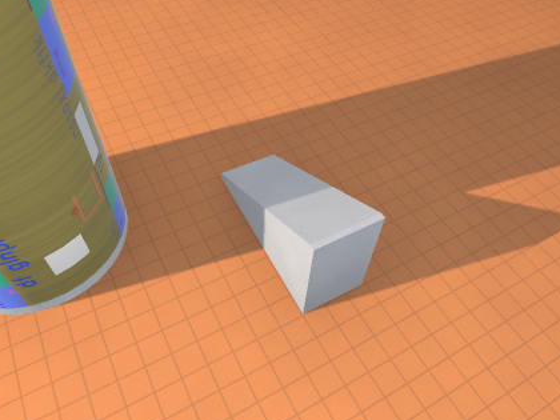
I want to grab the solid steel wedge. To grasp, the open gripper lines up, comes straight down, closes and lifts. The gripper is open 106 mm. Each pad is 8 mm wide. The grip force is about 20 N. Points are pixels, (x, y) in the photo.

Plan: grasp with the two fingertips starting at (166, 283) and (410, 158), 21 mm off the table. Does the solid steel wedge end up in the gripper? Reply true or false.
true
